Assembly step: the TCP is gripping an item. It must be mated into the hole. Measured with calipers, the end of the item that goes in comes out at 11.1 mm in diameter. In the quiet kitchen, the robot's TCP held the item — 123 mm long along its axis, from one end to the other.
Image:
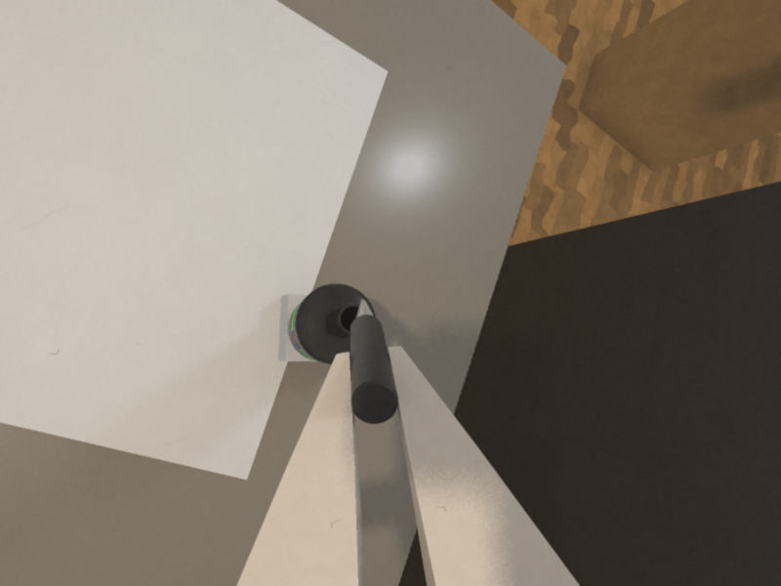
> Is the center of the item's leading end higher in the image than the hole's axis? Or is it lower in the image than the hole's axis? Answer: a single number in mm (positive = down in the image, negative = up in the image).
-8.4

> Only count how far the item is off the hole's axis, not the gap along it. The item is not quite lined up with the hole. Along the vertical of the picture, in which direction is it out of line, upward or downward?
Upward

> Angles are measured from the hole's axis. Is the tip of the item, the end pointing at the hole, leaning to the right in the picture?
Yes

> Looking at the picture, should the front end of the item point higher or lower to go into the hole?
lower

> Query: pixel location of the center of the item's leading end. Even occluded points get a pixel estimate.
(363, 302)

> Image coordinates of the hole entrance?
(353, 319)

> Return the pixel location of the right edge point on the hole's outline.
(365, 319)

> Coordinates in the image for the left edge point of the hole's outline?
(340, 318)

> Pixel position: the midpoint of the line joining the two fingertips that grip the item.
(369, 356)

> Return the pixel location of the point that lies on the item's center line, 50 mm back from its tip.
(366, 330)

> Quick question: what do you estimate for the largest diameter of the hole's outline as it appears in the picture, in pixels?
25 px

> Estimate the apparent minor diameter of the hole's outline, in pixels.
25 px

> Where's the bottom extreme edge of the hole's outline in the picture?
(353, 331)

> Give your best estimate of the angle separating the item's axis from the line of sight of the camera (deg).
13 degrees

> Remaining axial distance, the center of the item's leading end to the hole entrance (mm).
Hard to tell from nearly end-on: roughly 0 to 24 mm. A look from the side would help.

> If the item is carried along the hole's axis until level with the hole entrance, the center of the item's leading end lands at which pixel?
(361, 302)
